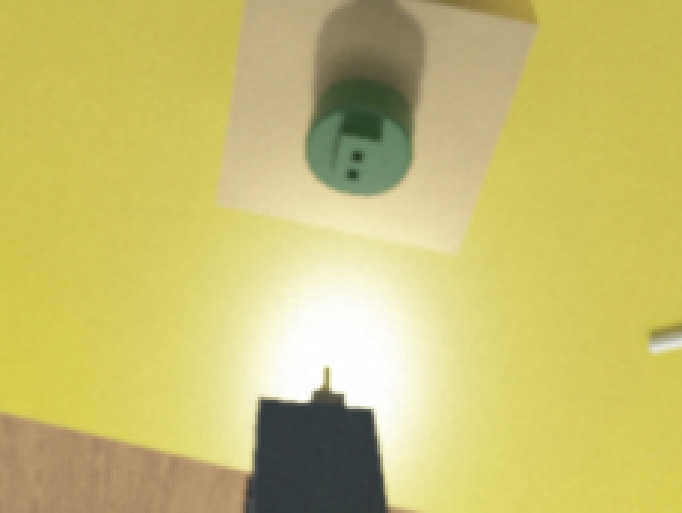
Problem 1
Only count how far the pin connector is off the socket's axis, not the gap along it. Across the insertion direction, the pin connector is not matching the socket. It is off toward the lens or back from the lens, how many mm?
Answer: Back from the lens, 2.9 mm.

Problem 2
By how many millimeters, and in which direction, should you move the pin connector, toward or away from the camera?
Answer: 2.9 mm toward the camera
